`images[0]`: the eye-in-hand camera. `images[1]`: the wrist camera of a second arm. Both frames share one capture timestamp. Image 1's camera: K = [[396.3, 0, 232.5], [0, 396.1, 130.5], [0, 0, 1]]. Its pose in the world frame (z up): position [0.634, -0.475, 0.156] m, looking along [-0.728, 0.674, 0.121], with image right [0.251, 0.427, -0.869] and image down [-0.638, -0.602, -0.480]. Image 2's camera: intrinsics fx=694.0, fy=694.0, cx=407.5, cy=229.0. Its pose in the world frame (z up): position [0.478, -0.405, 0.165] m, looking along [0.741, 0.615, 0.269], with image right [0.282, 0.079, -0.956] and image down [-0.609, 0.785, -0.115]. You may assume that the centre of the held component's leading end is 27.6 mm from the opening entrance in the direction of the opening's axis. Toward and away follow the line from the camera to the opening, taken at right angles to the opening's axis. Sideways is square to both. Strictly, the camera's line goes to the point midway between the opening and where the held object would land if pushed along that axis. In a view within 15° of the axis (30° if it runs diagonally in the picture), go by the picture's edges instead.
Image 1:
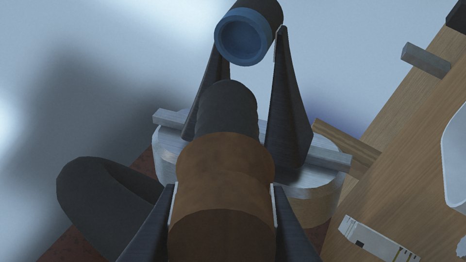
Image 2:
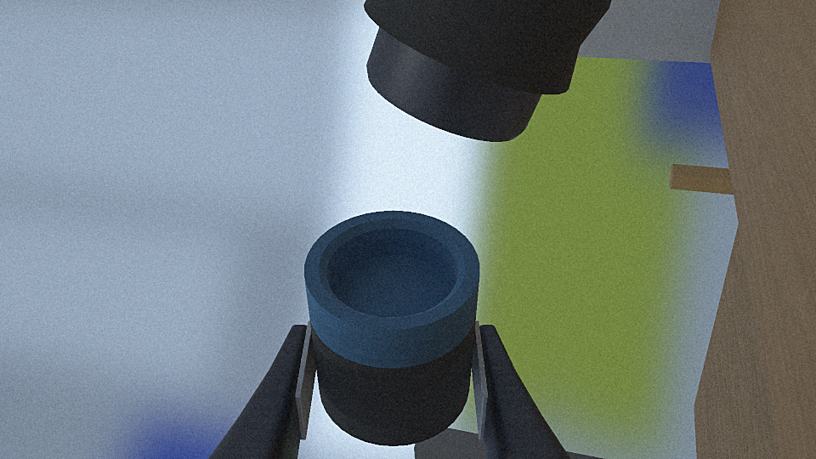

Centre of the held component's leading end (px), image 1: (228, 98)
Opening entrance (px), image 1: (240, 41)
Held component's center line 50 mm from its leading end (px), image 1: (224, 196)
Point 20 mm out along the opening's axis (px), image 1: (221, 68)
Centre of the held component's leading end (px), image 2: (444, 100)
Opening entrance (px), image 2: (392, 264)
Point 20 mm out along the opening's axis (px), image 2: (389, 131)
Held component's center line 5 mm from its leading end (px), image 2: (464, 52)
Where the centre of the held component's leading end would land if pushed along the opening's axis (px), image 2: (436, 301)
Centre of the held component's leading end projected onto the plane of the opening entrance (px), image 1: (252, 59)
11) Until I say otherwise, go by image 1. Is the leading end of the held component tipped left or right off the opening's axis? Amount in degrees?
Left, 14°
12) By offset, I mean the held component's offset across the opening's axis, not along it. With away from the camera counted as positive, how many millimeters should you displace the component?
-3.4 mm
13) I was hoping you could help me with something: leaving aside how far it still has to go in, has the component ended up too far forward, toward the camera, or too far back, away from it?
back
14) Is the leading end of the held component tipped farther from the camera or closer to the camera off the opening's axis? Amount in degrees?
Farther, 17°
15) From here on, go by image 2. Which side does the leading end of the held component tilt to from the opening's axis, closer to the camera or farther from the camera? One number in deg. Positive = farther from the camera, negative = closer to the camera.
-9
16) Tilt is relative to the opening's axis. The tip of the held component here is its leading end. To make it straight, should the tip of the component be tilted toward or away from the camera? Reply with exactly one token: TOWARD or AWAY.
AWAY
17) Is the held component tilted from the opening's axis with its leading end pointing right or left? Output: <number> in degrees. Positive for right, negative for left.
-20
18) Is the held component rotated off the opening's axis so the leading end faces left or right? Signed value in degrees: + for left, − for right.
20
